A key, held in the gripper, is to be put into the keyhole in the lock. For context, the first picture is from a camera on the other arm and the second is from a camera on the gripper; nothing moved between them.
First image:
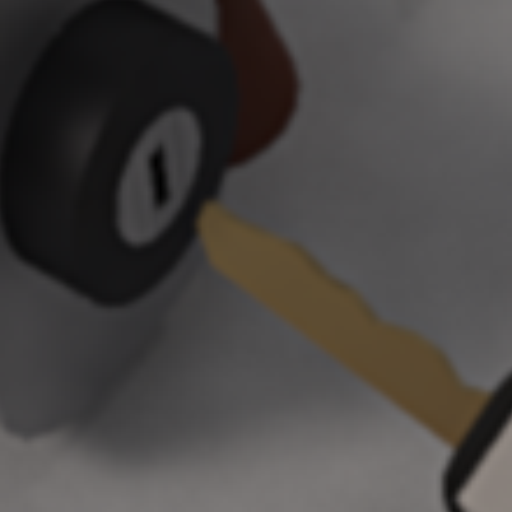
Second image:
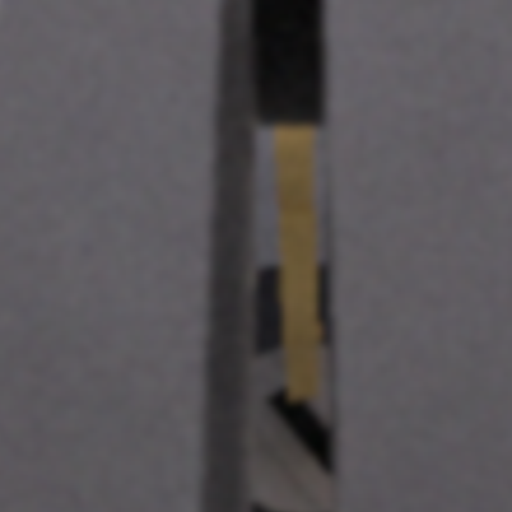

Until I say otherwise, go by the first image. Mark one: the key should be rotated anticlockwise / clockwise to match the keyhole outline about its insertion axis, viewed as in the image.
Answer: anticlockwise
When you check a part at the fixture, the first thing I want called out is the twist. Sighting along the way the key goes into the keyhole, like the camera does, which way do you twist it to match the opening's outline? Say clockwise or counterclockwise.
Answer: counterclockwise
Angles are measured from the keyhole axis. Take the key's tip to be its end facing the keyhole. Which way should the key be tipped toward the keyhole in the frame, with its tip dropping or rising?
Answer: dropping
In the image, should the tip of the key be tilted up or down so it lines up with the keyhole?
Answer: down
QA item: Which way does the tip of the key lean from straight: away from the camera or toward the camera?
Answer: The tip leans 4° toward the camera.
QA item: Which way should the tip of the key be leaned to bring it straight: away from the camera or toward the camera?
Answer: The tip should be leaned 4° away from the camera.
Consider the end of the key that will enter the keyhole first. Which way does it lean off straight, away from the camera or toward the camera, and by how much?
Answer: Toward the camera, 4°
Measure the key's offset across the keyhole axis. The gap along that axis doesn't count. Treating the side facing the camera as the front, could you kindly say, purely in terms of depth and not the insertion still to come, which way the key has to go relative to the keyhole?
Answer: Toward the front
